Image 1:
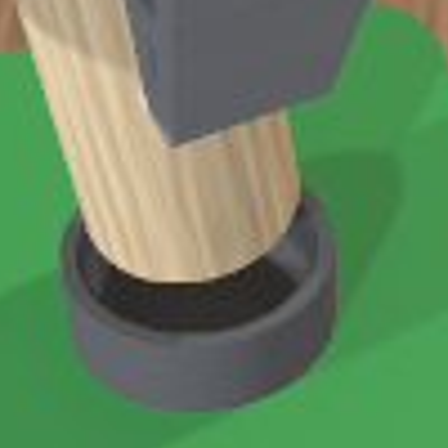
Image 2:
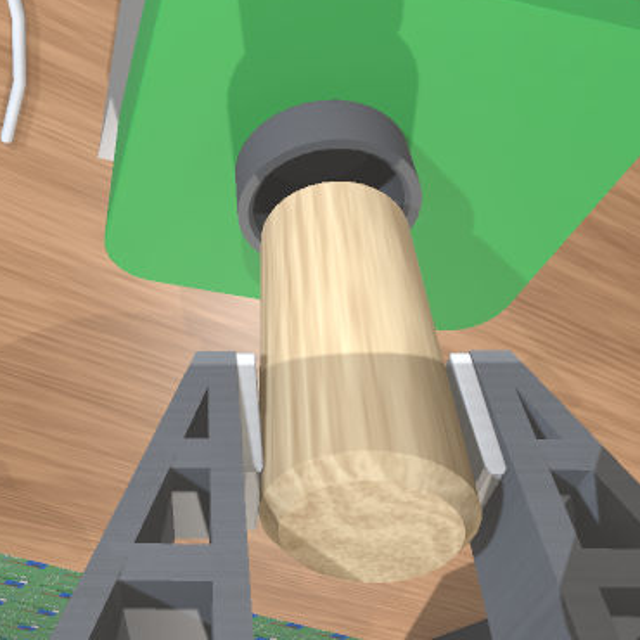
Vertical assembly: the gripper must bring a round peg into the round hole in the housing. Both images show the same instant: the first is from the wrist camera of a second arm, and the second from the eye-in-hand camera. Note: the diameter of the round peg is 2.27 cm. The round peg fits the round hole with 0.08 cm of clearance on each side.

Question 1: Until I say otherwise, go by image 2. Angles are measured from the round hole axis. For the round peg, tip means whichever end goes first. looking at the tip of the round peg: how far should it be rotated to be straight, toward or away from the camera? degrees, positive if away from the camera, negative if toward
-9°

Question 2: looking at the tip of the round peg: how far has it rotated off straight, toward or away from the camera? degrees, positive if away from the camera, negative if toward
+9°

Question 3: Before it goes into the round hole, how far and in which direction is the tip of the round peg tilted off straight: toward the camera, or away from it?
9° away from the camera

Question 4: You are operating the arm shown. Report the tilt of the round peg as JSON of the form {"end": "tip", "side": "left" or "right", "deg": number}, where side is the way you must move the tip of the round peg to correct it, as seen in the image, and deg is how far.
{"end": "tip", "side": "left", "deg": 2}
